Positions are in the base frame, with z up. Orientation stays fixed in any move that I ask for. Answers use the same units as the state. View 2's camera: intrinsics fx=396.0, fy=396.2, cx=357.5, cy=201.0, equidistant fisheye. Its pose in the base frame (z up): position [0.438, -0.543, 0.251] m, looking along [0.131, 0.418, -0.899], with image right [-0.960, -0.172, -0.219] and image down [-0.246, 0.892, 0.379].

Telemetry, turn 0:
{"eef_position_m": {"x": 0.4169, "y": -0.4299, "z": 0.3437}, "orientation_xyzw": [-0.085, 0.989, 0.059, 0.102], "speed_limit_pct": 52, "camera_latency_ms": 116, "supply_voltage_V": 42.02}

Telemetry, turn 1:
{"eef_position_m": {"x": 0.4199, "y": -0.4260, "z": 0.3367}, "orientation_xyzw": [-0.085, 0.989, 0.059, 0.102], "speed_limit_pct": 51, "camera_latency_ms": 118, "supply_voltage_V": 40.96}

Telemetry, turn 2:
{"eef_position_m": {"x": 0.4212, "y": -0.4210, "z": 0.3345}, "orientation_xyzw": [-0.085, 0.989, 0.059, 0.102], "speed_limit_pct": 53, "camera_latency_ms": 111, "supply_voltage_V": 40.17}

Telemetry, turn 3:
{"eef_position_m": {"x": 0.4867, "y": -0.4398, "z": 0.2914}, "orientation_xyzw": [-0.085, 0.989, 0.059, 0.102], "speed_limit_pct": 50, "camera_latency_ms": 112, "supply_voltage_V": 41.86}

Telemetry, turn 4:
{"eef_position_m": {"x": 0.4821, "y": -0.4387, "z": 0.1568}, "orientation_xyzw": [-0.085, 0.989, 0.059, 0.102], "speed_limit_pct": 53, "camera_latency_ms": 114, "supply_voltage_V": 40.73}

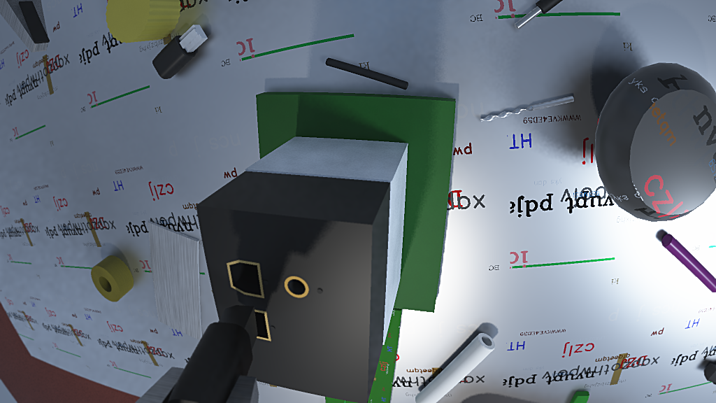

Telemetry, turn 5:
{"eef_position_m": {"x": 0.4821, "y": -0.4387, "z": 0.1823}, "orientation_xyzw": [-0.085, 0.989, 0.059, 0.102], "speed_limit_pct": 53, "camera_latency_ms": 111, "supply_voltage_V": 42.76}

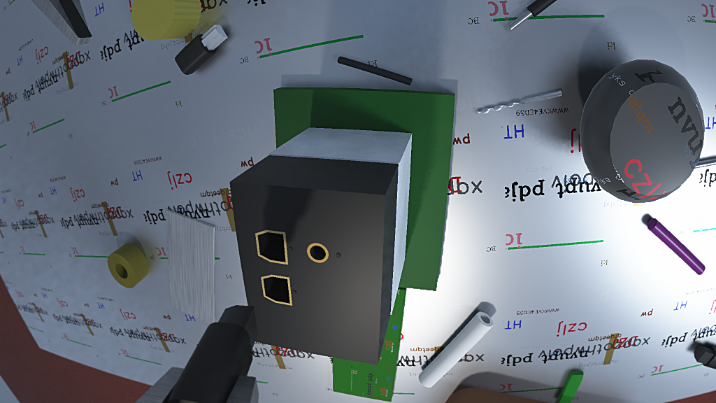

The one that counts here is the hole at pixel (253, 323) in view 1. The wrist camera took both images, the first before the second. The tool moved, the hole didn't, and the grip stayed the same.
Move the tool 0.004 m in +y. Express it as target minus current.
{"x": 0.0000, "y": 0.0040, "z": 0.0000}
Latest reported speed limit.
53%
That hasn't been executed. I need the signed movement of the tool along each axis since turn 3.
{"x": -0.0046, "y": 0.0011, "z": -0.1091}
